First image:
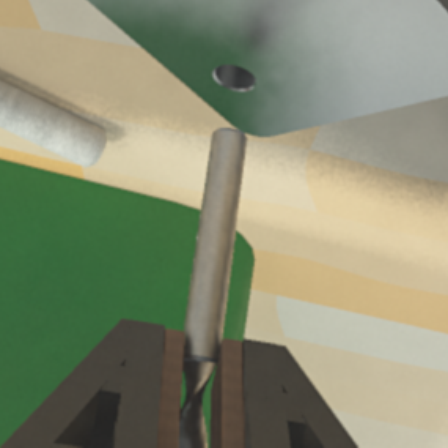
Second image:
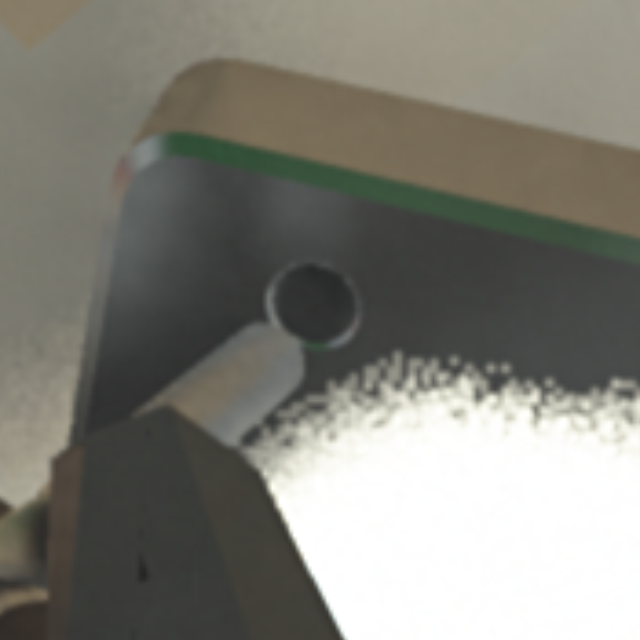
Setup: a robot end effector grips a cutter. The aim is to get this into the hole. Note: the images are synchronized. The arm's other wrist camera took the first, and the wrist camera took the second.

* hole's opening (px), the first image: (234, 78)
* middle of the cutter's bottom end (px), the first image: (230, 132)
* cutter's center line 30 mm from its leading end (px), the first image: (190, 424)
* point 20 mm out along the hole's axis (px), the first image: (189, 235)
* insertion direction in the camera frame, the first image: [0.25, -0.74, 0.62]
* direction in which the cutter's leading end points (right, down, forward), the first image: [0.14, -0.88, 0.46]
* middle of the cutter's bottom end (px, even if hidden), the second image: (270, 357)
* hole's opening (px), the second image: (313, 305)
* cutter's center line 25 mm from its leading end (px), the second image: (61, 530)
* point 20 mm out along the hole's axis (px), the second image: (254, 476)
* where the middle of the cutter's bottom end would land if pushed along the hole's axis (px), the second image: (290, 305)
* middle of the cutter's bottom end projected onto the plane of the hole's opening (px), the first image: (243, 83)
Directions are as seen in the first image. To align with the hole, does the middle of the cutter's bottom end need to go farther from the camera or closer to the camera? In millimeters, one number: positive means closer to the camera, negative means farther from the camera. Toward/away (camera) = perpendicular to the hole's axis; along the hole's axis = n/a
1
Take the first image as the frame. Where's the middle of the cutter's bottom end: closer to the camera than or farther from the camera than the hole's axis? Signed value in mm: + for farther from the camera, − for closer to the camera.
1
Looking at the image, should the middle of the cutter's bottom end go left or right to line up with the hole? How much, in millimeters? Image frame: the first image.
left, 1 mm
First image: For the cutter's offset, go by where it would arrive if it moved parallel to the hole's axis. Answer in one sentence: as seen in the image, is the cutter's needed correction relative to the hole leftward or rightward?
Its needed correction is leftward.
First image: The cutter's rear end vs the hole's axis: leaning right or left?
right
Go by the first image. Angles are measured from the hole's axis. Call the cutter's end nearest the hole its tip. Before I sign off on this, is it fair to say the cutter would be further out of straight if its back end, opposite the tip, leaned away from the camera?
Yes
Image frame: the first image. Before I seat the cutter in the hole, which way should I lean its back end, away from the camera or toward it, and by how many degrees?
Toward the camera, by 11 degrees.
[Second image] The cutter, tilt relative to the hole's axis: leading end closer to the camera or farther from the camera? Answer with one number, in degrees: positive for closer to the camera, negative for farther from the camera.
-2
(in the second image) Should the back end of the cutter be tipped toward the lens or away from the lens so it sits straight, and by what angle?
Away from the lens, 2°
